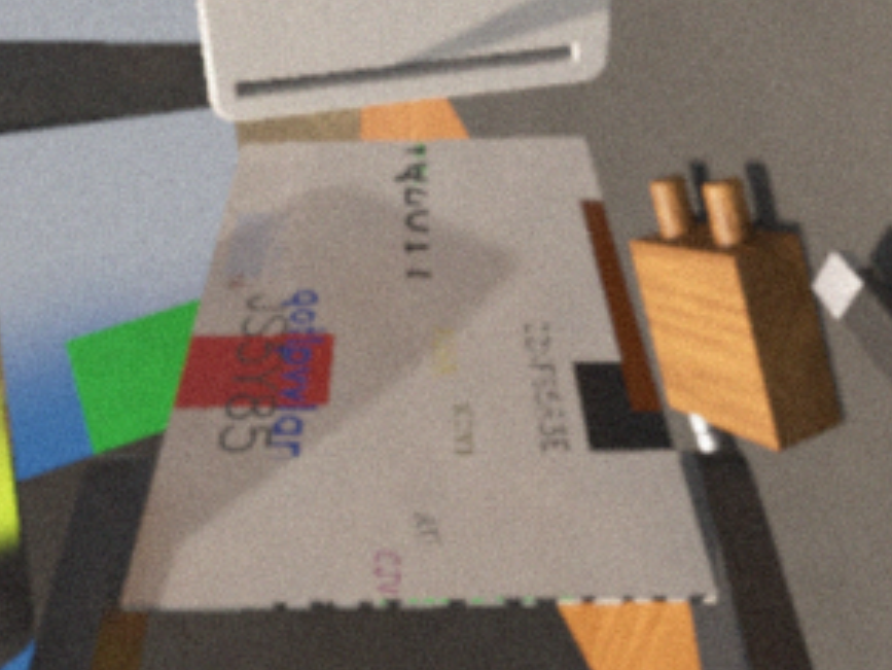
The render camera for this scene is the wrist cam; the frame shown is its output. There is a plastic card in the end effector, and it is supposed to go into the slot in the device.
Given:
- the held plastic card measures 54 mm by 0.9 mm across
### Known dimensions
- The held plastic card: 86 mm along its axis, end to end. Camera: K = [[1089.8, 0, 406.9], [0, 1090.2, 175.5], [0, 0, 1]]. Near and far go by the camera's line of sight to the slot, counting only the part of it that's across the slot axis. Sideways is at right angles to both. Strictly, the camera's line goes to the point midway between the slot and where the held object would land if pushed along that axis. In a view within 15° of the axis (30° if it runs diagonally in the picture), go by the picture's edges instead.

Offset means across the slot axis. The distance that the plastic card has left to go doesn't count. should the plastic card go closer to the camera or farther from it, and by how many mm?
closer to the camera, 8 mm

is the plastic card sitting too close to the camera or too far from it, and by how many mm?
too far from the camera, 8 mm

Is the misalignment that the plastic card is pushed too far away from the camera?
Yes

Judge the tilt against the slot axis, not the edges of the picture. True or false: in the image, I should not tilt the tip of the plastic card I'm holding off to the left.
False

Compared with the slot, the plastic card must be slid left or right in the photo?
Right

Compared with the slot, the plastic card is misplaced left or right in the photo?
Left
